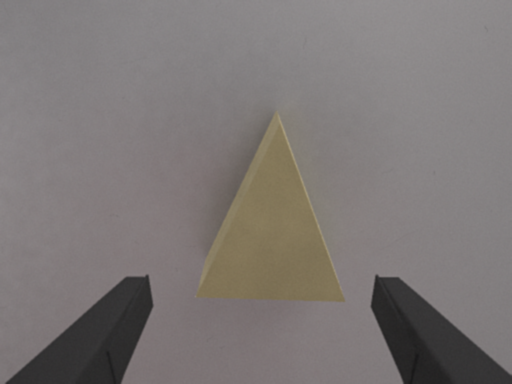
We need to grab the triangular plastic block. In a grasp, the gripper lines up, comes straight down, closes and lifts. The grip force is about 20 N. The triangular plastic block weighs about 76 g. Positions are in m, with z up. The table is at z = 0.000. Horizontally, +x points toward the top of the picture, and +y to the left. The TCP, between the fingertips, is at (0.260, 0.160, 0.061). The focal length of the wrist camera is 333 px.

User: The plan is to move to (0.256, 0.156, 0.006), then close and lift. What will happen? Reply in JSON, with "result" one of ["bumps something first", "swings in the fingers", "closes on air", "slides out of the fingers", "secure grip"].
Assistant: {"result": "secure grip"}

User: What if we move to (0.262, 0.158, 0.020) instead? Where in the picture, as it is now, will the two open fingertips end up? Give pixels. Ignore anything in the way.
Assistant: (180, 228) and (347, 228)

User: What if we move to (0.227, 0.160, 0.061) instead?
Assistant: (161, 360) and (361, 361)

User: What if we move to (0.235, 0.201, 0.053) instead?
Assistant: (59, 327) and (250, 328)

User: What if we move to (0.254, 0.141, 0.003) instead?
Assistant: (223, 225) and (372, 225)
